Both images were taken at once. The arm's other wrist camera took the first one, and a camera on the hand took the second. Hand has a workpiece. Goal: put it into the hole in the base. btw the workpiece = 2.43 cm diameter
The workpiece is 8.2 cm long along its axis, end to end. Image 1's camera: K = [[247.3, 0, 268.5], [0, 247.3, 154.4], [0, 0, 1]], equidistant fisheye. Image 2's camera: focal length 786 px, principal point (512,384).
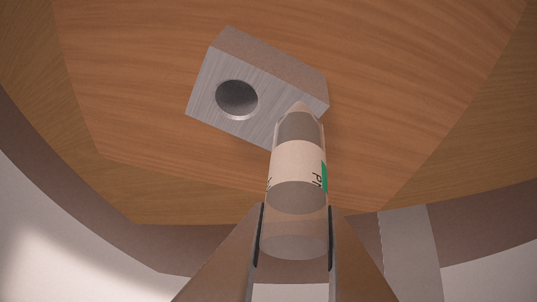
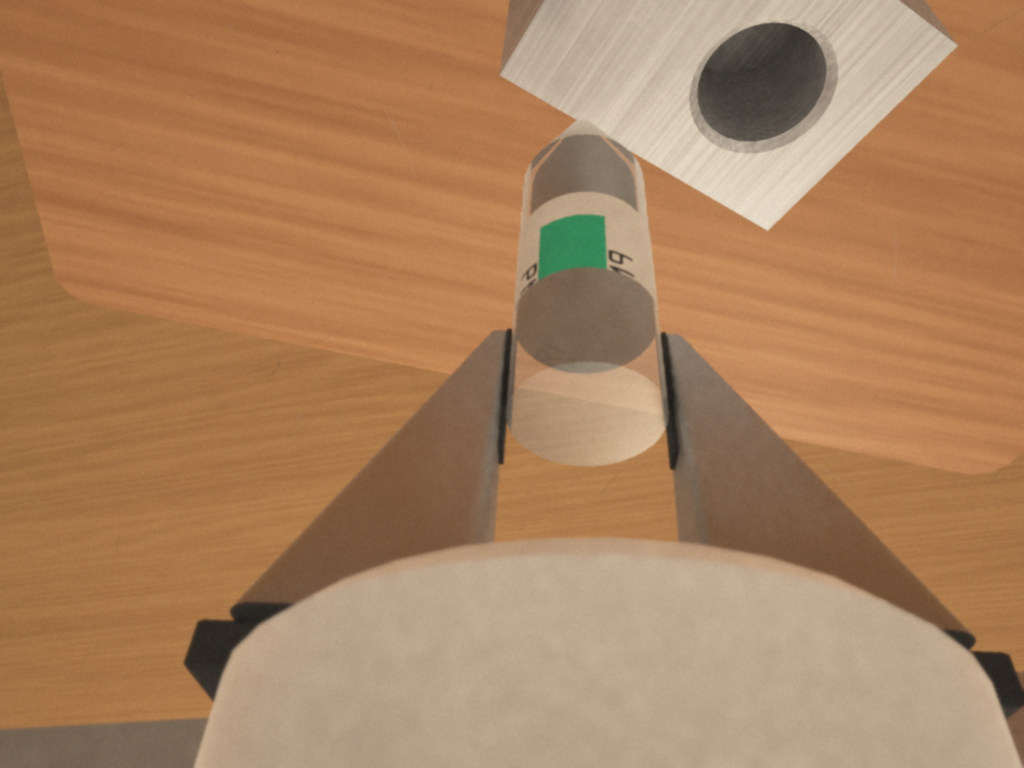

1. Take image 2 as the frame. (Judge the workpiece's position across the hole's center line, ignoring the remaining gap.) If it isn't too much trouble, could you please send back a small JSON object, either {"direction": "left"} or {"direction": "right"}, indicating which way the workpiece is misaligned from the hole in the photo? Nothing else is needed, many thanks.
{"direction": "left"}

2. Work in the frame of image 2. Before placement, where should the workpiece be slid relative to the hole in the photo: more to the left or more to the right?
It should be slid more to the right.

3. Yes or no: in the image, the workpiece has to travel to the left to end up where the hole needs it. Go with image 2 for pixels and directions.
No
